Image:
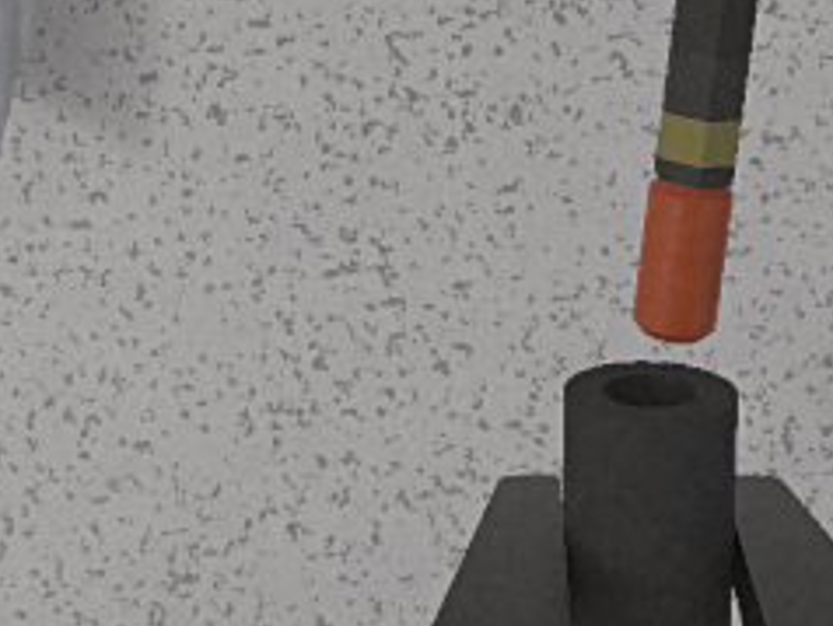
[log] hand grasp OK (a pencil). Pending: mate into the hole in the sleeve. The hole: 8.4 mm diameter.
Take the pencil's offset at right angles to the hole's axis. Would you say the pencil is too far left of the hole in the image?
No
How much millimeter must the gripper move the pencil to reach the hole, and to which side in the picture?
1.8 mm to the left
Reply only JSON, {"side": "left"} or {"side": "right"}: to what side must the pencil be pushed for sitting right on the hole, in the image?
{"side": "left"}
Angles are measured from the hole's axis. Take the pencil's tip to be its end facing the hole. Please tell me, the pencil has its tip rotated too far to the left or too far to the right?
Too far to the left.
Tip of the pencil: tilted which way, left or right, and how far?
6° to the left
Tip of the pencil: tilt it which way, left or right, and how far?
6° to the right
